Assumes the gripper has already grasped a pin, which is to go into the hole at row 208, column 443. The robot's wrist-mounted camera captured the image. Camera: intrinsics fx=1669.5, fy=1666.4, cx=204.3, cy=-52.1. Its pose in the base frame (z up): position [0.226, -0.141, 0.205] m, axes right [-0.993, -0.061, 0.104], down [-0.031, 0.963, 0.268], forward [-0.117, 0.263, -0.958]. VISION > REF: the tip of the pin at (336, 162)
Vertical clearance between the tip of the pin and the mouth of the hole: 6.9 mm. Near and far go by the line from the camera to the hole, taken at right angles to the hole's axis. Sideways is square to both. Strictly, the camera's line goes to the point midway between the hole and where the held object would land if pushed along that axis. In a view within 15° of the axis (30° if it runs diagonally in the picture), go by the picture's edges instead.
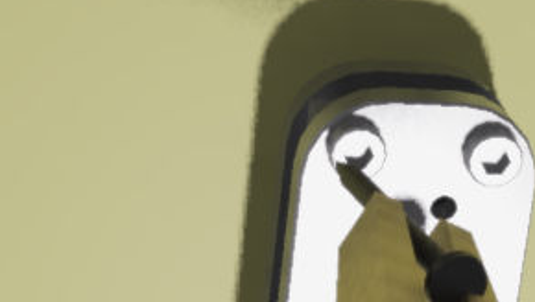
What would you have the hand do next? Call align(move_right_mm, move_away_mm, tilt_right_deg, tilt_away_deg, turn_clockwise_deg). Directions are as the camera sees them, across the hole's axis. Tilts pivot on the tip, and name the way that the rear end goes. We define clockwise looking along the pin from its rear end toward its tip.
align(7.5, 13.6, -11, -7, 0)

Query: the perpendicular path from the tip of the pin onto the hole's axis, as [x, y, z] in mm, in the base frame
[-13.4, 7.9, 0.0]

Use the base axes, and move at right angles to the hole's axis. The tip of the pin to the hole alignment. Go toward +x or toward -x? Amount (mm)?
-x, 13.4 mm

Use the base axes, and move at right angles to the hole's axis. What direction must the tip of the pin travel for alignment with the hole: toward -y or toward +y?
+y

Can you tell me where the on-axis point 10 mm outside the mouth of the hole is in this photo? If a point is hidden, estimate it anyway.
(468, 250)

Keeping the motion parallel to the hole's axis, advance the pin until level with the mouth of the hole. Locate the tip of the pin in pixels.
(324, 135)
